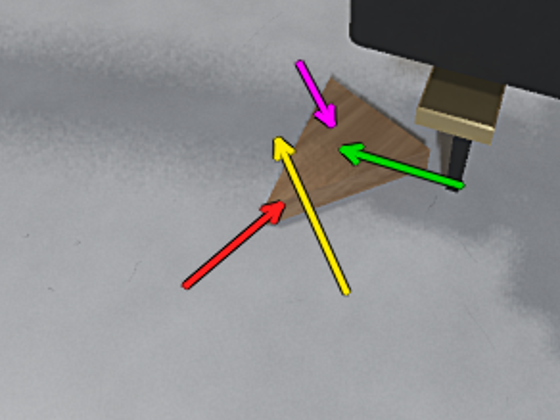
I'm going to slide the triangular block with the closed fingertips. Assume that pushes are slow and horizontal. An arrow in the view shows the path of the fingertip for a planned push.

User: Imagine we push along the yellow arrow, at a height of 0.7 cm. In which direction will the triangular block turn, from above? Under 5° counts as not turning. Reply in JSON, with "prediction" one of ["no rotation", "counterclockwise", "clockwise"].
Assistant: {"prediction": "clockwise"}
